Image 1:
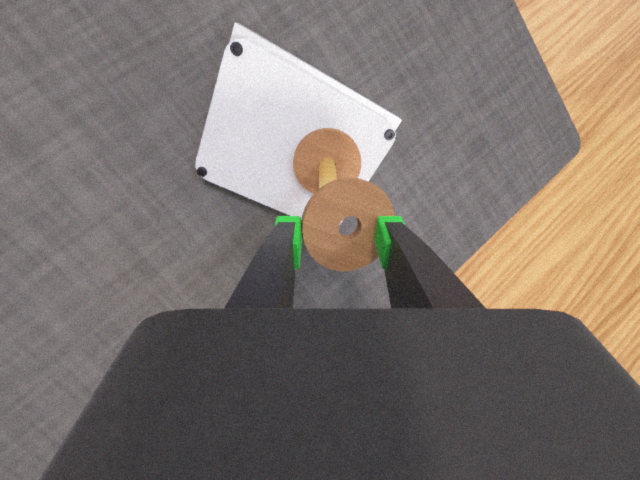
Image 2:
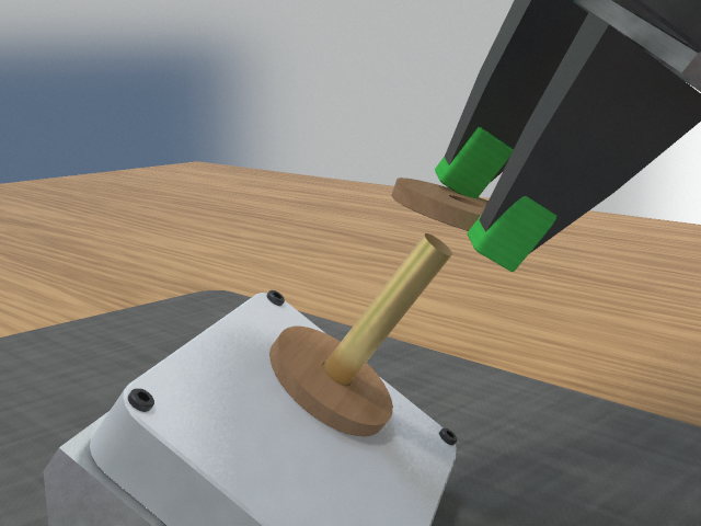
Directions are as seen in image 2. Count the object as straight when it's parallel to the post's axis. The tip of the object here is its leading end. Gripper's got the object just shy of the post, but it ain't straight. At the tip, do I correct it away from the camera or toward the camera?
Away
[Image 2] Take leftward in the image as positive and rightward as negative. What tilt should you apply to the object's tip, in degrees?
19°
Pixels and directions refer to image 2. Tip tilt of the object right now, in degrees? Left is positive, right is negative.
-19°
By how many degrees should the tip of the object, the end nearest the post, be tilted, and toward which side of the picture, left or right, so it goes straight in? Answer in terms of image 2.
19° to the left
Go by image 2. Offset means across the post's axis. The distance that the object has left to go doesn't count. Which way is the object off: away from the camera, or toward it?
away
